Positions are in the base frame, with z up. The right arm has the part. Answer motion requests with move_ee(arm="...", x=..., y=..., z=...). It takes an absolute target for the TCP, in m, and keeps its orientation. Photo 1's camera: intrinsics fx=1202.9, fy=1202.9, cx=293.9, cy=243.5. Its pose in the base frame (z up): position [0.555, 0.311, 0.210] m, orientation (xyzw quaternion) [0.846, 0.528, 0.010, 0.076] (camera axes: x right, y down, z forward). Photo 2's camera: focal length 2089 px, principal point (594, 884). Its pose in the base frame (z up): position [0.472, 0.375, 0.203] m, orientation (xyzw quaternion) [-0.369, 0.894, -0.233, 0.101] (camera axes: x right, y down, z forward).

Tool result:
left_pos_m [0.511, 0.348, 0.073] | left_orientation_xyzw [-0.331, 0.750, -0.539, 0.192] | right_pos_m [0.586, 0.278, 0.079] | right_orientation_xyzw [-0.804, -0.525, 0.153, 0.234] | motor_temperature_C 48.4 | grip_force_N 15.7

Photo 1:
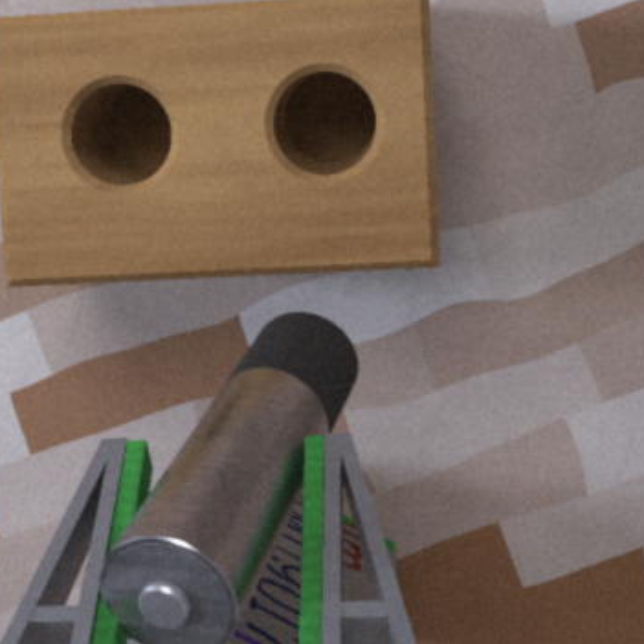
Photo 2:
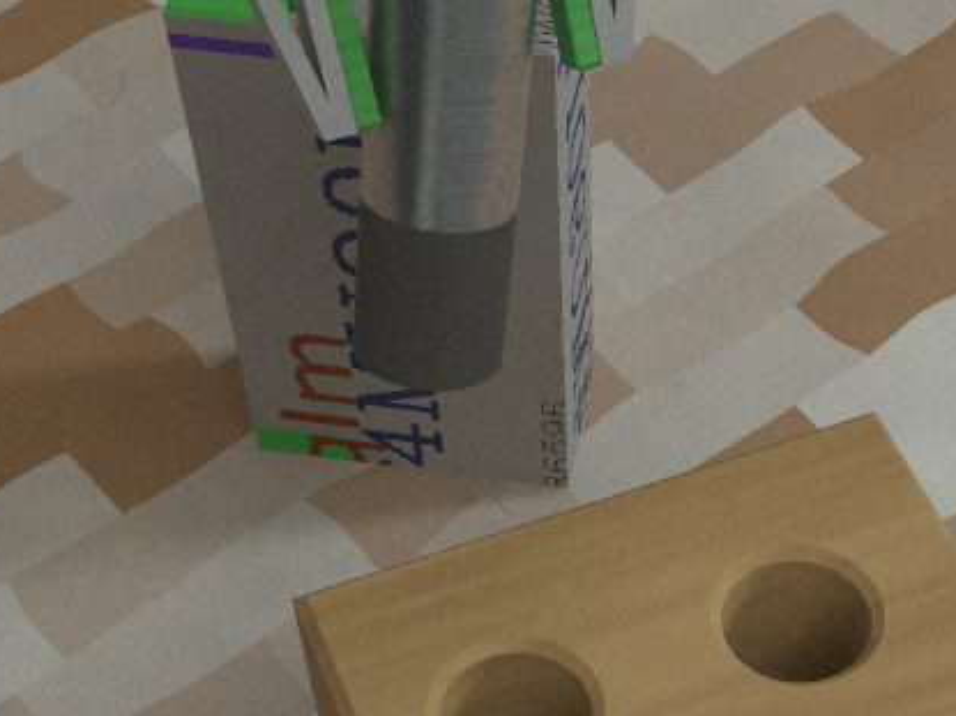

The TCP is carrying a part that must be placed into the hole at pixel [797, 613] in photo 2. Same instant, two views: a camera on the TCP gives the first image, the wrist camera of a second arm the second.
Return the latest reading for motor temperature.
48.4 C

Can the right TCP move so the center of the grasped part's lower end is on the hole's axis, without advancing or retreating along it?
move_ee(arm="right", x=0.548, y=0.266, z=0.079)
